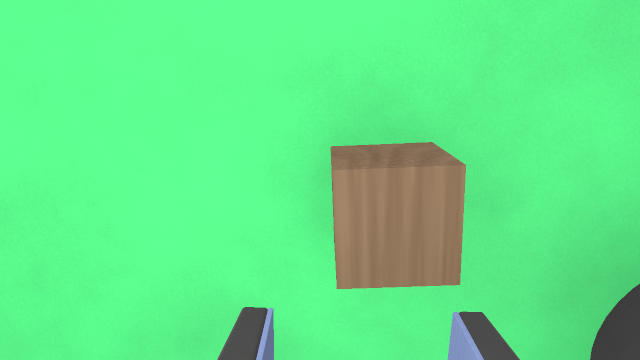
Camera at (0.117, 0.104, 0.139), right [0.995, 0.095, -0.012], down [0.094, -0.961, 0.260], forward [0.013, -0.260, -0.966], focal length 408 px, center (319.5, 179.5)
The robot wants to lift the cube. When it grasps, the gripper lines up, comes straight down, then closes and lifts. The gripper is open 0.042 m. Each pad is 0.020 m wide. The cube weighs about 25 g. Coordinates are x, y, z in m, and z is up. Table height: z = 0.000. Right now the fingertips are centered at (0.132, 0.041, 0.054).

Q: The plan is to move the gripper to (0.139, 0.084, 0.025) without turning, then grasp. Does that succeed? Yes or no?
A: Yes

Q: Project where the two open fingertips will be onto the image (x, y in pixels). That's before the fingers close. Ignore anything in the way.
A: (321, 149) and (469, 152)

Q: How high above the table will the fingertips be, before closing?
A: 0.025 m
